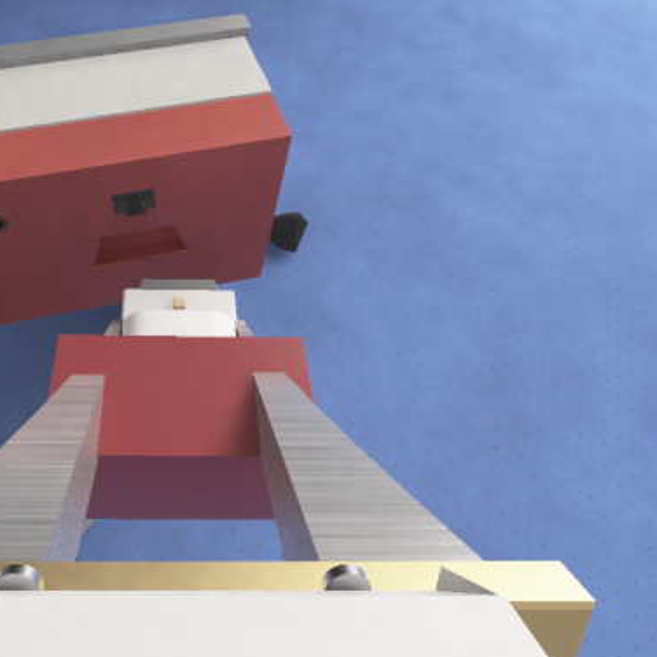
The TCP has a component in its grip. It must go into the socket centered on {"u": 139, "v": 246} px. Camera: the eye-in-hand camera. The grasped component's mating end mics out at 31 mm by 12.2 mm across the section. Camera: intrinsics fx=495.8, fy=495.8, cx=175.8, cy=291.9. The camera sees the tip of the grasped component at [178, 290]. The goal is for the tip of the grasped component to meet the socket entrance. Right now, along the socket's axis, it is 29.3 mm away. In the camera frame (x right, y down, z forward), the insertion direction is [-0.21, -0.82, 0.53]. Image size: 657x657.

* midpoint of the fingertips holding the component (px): [178, 329]
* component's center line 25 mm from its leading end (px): [178, 358]
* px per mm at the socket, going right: 2.7
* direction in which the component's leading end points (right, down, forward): [0.00, -0.79, 0.61]
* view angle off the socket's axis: 52°
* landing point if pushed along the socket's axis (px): [161, 222]
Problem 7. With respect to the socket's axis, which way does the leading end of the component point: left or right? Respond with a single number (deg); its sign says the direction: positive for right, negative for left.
11
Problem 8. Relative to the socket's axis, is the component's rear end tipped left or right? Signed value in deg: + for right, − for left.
-11
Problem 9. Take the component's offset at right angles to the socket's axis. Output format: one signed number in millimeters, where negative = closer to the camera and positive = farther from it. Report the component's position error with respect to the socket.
-10.2
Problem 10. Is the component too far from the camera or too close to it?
Too close to the camera, by 10.2 mm.
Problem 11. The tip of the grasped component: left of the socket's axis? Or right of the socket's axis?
right
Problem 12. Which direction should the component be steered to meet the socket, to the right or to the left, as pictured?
It should be steered to the left.
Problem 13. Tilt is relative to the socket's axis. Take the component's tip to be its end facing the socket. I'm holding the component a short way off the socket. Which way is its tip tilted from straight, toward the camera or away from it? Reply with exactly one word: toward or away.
away
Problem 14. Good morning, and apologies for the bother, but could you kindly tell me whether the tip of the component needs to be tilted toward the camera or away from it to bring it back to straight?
Toward
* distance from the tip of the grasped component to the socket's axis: 13.9 mm
